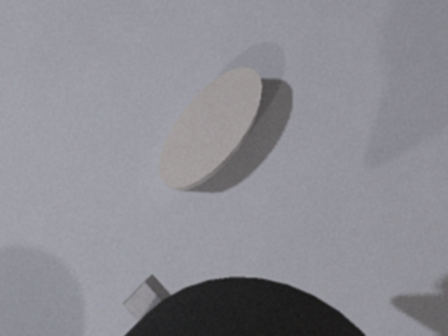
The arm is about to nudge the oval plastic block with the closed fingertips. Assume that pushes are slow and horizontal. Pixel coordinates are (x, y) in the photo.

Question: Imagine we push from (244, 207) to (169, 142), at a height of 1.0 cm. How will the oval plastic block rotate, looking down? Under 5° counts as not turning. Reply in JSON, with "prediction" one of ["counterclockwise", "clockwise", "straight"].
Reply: {"prediction": "clockwise"}
